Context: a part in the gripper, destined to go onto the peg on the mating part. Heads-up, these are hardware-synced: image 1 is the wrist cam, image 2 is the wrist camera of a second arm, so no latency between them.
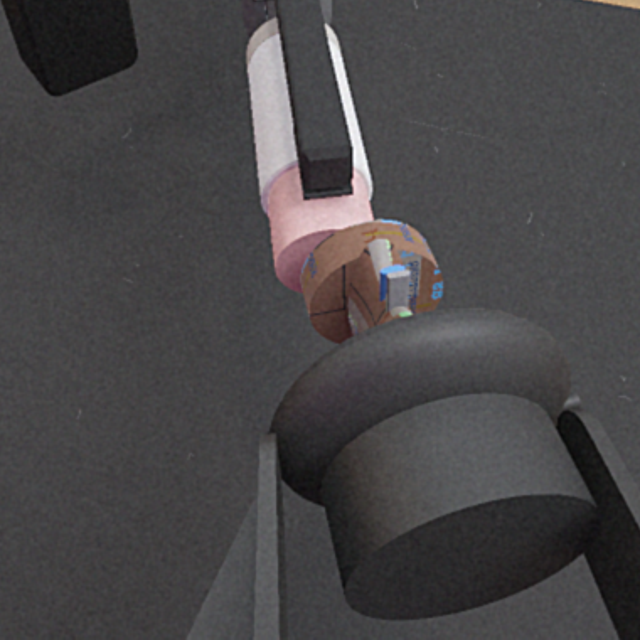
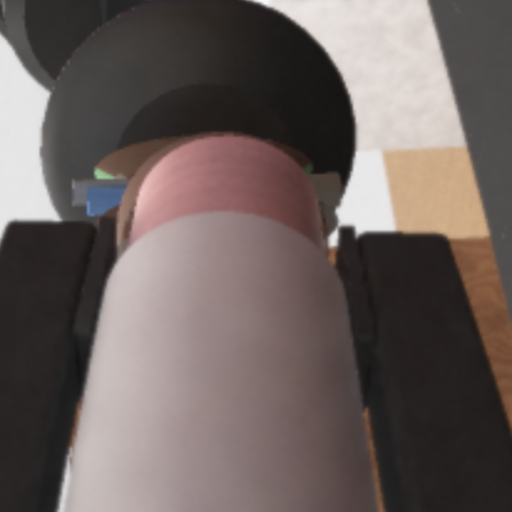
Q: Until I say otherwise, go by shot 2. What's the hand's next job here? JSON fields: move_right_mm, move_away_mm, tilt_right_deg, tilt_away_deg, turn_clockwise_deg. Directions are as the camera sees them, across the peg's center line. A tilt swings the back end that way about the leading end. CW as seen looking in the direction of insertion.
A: {"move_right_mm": 0.2, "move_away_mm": -8.2, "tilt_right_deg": 7, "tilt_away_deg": -5, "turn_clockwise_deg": 0}
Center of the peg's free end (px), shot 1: (328, 263)
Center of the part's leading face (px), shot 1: (365, 269)
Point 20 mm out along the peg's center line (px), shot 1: (340, 337)
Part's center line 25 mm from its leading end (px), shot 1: (396, 354)
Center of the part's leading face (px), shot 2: (225, 257)
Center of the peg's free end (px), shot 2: (227, 218)
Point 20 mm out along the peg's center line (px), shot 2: (230, 151)
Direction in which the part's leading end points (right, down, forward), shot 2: [0.22, 0.43, -0.87]
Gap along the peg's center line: 3.0 mm
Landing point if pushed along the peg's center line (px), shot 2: (224, 269)
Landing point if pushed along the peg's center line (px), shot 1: (363, 259)
